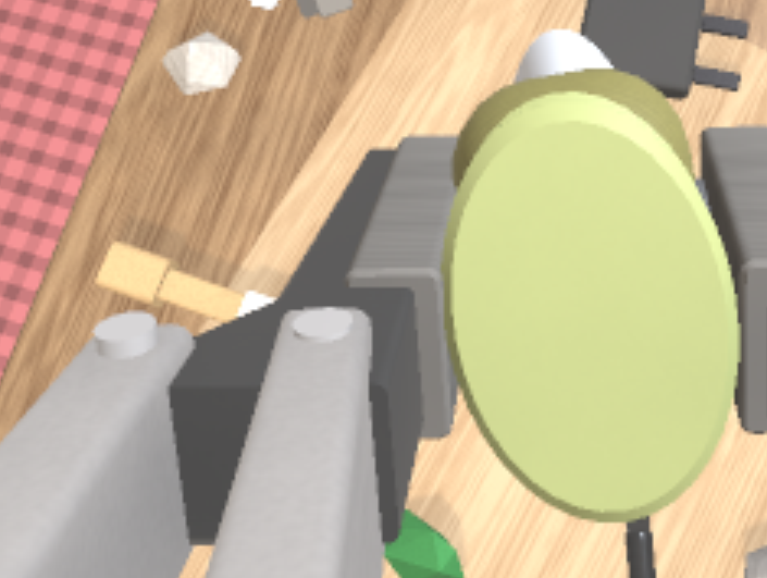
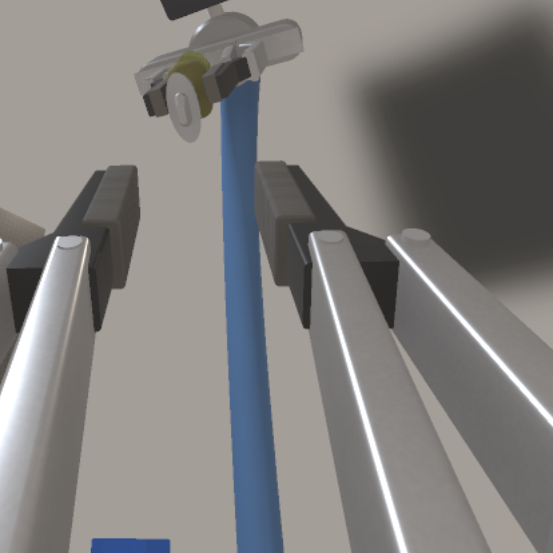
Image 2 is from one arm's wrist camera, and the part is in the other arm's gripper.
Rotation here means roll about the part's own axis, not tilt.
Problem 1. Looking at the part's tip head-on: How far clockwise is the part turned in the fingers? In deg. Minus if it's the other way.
8
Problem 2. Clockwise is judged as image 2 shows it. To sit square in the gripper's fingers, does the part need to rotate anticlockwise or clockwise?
anticlockwise
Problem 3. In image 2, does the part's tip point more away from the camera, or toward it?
toward
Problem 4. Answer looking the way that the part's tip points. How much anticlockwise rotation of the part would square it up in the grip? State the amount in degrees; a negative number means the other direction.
-8
